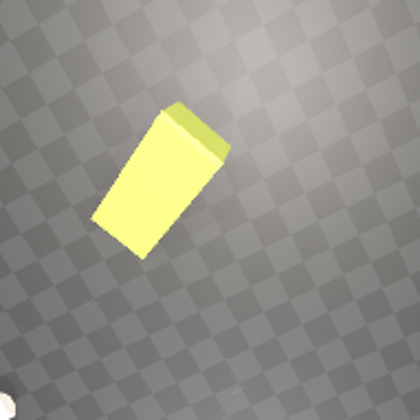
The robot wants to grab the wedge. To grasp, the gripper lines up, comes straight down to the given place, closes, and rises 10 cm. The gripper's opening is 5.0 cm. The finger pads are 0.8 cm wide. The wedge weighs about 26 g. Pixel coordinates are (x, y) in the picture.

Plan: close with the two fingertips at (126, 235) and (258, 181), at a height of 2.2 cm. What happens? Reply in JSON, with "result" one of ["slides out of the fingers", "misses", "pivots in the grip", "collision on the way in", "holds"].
{"result": "slides out of the fingers"}
